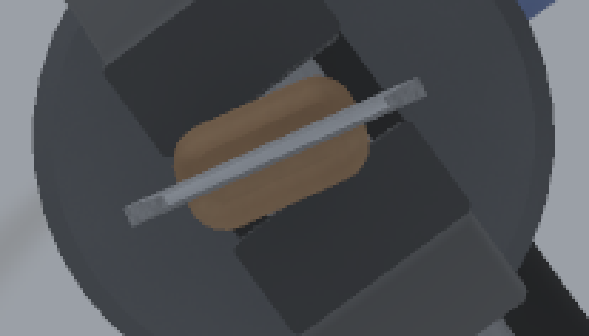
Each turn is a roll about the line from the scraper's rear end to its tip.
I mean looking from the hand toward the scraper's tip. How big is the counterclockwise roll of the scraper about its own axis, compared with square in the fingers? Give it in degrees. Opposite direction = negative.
+12
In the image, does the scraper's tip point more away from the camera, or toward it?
toward
